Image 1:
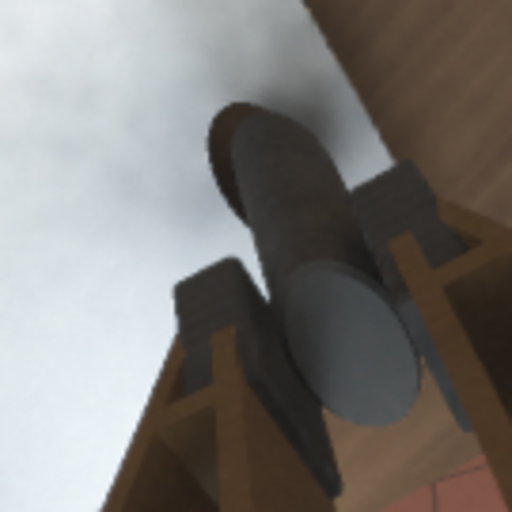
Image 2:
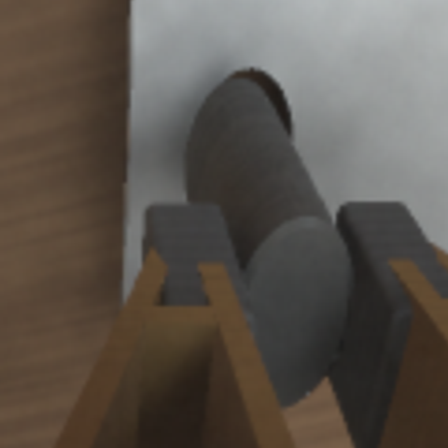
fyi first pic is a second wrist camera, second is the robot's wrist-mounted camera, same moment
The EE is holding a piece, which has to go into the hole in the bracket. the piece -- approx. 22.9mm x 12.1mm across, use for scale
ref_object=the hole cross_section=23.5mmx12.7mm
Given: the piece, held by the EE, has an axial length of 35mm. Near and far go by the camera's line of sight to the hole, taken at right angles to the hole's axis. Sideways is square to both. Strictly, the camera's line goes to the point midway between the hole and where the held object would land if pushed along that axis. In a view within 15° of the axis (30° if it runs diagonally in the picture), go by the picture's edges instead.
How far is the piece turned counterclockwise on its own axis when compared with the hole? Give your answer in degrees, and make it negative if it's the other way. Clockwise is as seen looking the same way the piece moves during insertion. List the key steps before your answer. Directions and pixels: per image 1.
Across its tip, its midline runs from (254, 203) to (327, 163)
Matched to the hole, that would run from (255, 204) to (327, 162)
So it's rolled about 1° clockwise
Answer: -1

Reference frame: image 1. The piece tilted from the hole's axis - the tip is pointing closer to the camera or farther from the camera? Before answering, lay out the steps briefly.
If it were straight, the piece would be seen about 26° from end-on
It's seen about 29° from end-on
Its rear end leans 29 - 26 = 3° farther from the camera, so its tip points closer to the camera
Answer: Closer

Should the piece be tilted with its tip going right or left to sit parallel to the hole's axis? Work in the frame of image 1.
Left
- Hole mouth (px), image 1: (269, 179)
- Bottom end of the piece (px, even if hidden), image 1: (291, 183)
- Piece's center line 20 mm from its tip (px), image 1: (323, 268)
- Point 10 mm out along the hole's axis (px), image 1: (284, 211)
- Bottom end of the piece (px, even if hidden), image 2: (230, 159)
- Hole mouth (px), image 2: (244, 150)
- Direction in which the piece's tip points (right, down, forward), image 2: [0.00, -0.44, 0.90]
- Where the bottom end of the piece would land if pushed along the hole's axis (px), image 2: (227, 147)
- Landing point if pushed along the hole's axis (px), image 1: (286, 173)

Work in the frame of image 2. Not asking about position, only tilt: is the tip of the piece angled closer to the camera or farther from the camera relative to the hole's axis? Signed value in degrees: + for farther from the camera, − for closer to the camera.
2

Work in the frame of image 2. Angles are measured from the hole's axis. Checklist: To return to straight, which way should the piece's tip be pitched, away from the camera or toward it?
The tip should be pitched 2° toward the camera.
